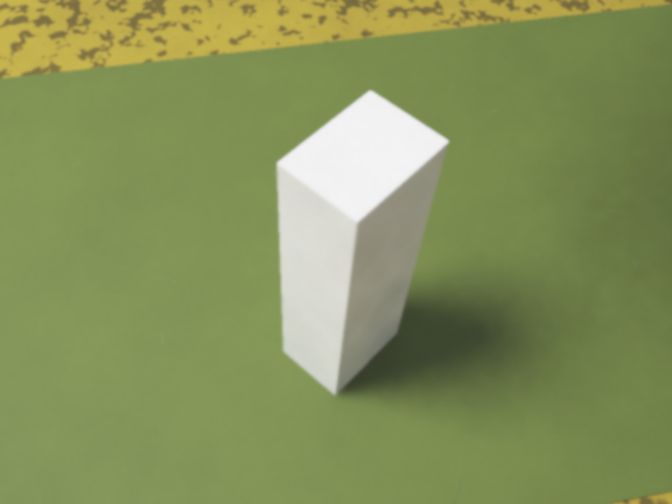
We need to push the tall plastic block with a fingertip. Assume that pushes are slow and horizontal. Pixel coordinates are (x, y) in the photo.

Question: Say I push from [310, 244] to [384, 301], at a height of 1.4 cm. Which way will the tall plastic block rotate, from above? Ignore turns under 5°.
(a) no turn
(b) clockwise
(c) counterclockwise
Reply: b
